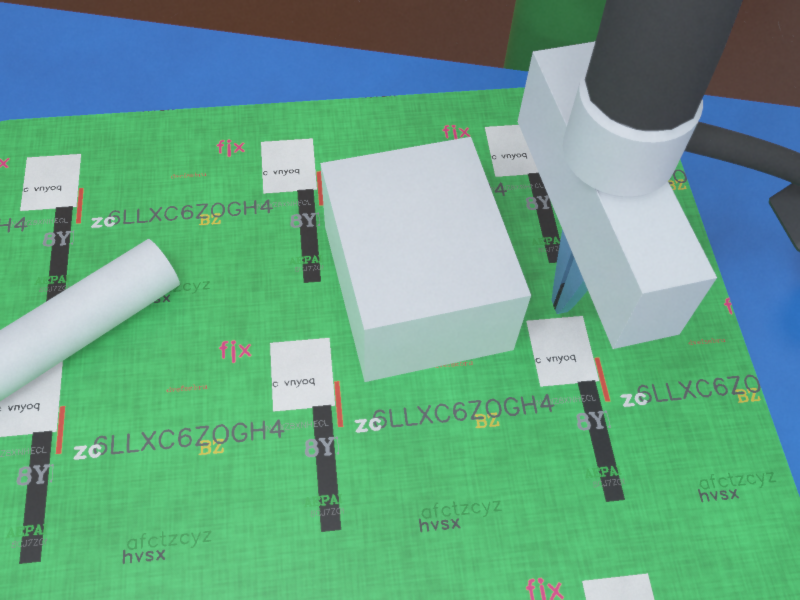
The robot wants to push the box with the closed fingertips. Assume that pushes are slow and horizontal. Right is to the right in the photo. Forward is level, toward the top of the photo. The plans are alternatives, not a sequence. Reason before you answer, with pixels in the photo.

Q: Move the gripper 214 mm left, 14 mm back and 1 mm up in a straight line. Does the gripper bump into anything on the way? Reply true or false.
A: Path of the gripper's tip: (559, 307) to (196, 320)
Height above the table: 15 mm to 16 mm
After 28 mm, a finger hits the box at (510, 243).
Answer: true

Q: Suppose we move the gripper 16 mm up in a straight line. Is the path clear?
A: Path of the gripper's tip: (559, 307) to (564, 293)
Height above the table: 15 mm to 31 mm
Nothing is in the way.
Answer: Yes

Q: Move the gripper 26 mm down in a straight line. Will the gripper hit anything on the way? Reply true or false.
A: Path of the gripper's tip: (559, 307) to (551, 327)
Height above the table: 15 mm to -11 mm
After 16 mm, a finger hits the table at (550, 322).
Answer: true

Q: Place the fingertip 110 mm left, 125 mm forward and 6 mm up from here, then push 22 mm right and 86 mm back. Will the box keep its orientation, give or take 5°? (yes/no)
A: Center of mass: (418, 257)
Path: (377, 136) to (411, 245)
Looking along the push, its line passes 1 mm left of the center of mass.
That leaves almost no lever to turn it.
Answer: yes

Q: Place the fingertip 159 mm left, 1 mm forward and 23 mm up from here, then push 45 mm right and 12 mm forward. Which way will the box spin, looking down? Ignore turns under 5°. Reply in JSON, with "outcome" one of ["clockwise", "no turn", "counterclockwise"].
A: Center of mass: (418, 257)
Path: (289, 281) to (368, 265)
Looking along the push, its line passes 2 mm right of the center of mass.
That leaves almost no lever to turn it.
Answer: {"outcome": "no turn"}
